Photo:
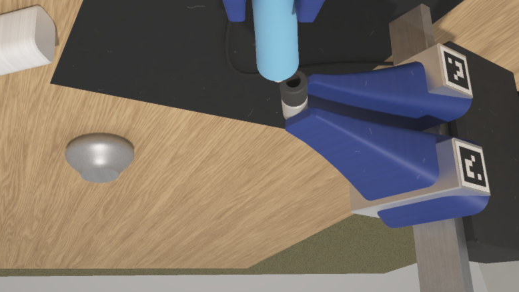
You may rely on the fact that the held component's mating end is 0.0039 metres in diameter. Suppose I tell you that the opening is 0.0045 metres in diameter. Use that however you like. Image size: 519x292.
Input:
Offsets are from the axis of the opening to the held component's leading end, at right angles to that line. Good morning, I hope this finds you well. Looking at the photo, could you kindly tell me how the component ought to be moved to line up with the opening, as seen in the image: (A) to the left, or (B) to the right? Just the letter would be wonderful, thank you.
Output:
B
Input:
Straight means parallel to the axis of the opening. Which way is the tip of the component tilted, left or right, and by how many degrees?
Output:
Left, 2 degrees
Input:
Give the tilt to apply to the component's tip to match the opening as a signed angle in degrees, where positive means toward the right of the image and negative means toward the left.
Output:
+2°
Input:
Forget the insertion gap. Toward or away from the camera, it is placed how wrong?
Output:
Too far away from the camera
